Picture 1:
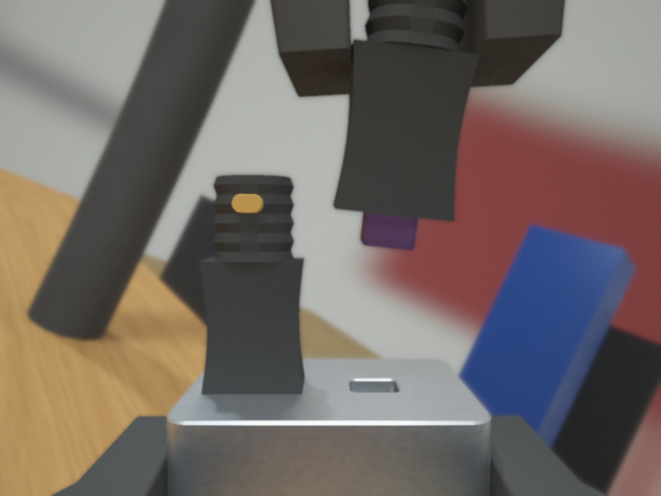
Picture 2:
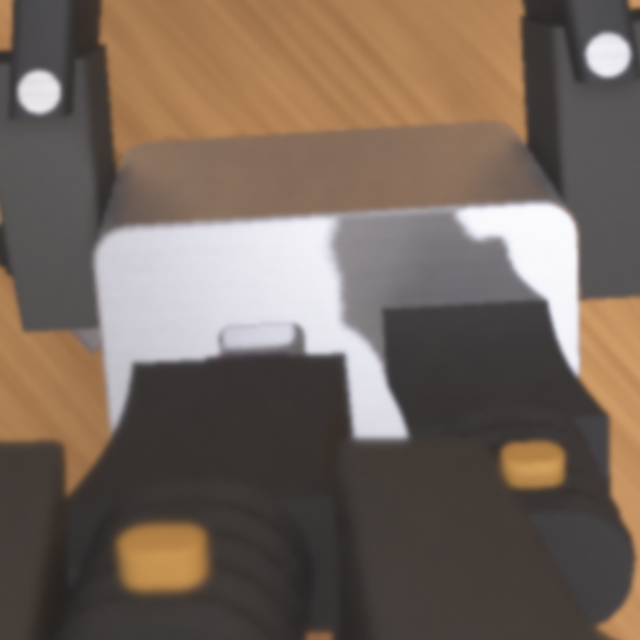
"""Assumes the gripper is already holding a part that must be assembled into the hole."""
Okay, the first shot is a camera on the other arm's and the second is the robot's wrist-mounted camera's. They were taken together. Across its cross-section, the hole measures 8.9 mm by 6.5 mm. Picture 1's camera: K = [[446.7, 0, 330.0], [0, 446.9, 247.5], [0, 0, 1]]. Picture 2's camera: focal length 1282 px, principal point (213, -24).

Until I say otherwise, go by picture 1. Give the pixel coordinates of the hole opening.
(373, 385)
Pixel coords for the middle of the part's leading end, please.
(386, 245)
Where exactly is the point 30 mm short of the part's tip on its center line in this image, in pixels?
(411, 46)
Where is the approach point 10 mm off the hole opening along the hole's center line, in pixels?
(374, 332)
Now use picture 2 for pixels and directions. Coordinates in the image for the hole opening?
(263, 354)
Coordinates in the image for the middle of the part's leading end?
(250, 383)
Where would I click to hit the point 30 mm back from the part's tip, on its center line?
(198, 579)
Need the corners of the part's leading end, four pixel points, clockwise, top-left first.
(203, 355), (291, 351), (297, 412), (209, 415)
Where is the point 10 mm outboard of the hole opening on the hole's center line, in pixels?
(264, 401)
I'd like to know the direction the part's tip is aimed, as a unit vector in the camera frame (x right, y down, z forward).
[0.14, -0.10, 0.99]
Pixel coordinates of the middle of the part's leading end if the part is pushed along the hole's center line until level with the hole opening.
(250, 257)
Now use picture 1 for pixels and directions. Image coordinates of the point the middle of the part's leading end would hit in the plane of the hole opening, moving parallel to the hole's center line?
(384, 410)
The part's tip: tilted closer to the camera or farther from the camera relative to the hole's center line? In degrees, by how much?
farther, 5°
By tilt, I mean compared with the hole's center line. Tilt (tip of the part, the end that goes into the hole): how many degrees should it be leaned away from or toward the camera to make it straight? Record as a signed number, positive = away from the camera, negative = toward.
-5°
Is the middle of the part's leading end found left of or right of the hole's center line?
right
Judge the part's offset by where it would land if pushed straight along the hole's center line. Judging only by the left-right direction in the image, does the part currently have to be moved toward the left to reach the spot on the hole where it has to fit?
Yes
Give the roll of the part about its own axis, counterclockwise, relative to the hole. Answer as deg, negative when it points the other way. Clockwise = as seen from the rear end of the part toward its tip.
2
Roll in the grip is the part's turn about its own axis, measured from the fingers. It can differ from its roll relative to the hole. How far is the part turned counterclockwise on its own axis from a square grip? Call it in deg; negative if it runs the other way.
6
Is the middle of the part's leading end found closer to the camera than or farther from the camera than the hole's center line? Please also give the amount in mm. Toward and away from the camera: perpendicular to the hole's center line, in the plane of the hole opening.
closer, 11 mm
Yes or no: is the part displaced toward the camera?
Yes
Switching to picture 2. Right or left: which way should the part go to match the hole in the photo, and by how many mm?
Right, 1 mm
